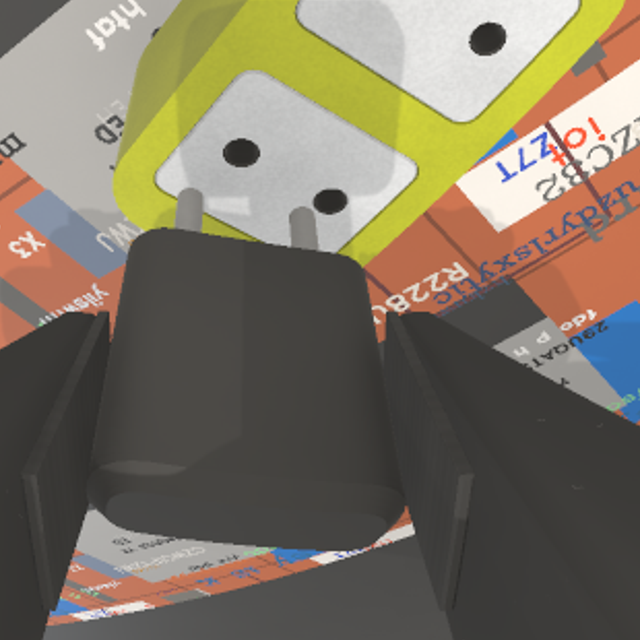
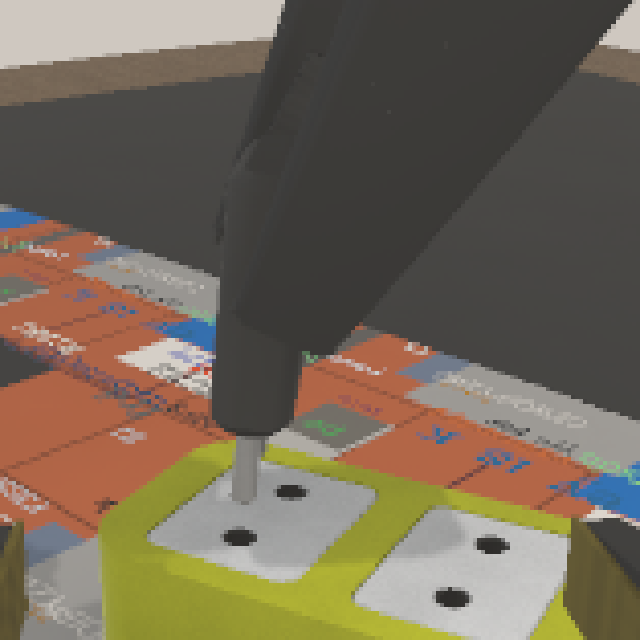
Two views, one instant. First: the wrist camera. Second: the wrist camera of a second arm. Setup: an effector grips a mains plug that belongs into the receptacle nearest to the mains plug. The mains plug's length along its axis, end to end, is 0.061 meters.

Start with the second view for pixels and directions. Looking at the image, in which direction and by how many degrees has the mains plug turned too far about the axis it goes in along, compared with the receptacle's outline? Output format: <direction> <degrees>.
counterclockwise 23
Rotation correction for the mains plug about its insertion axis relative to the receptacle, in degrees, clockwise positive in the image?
+23
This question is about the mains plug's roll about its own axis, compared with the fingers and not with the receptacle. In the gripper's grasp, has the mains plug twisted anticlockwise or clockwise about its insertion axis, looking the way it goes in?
Clockwise
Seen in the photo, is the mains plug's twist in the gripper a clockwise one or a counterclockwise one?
It's a clockwise twist.
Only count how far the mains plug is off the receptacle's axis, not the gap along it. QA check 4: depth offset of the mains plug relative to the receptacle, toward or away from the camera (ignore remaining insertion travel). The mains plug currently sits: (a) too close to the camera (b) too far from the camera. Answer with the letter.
b
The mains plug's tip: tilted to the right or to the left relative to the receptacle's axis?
Left
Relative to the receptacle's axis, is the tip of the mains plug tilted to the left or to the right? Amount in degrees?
Left, 5°
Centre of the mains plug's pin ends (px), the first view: (246, 206)
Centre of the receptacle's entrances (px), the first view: (287, 178)
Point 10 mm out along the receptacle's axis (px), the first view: (289, 218)
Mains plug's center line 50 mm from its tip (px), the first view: (247, 452)
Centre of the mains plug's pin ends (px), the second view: (249, 475)
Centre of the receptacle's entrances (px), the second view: (266, 514)
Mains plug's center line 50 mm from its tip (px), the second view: (274, 214)
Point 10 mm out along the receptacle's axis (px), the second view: (266, 465)
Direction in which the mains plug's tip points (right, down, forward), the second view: [-0.07, 0.93, 0.35]
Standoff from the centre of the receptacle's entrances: 4.4 mm
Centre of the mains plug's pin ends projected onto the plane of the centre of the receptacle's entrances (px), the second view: (248, 496)
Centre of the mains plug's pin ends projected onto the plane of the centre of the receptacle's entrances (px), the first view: (246, 189)
